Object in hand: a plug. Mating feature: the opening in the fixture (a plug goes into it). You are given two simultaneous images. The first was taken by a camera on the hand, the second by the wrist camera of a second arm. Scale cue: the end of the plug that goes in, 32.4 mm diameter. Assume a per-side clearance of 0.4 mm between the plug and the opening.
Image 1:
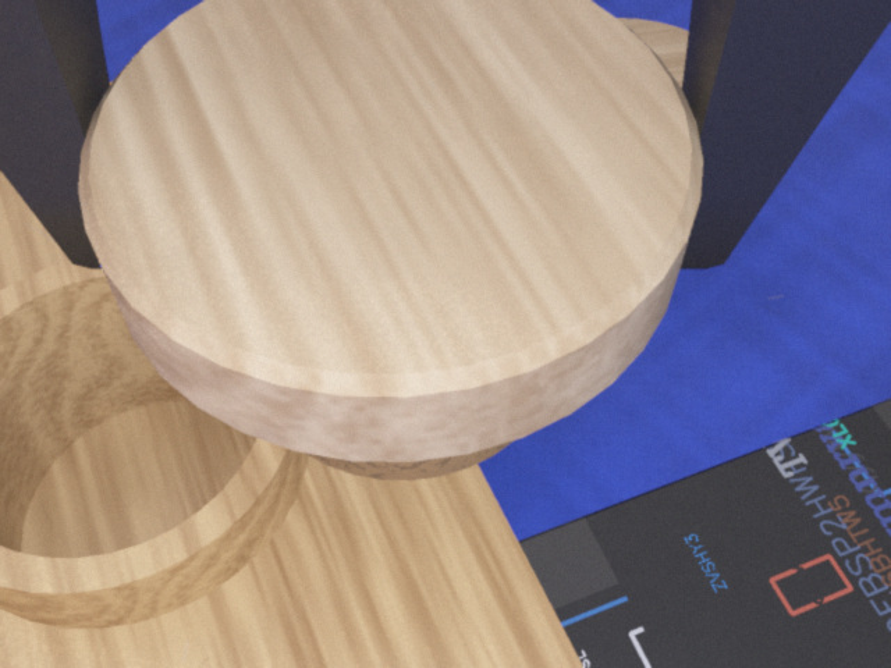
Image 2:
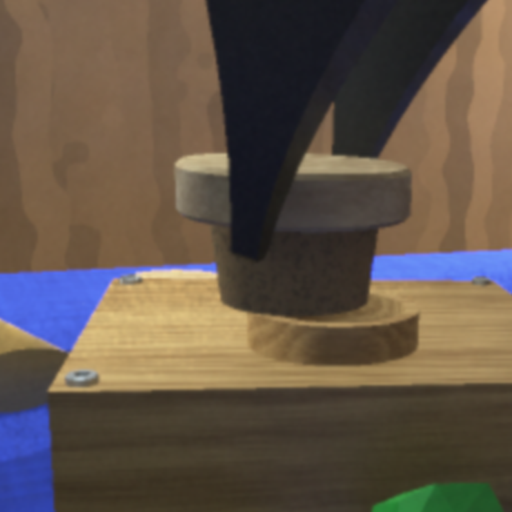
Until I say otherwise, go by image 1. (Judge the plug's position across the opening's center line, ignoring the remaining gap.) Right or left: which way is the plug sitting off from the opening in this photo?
right

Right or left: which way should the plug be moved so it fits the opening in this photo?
left
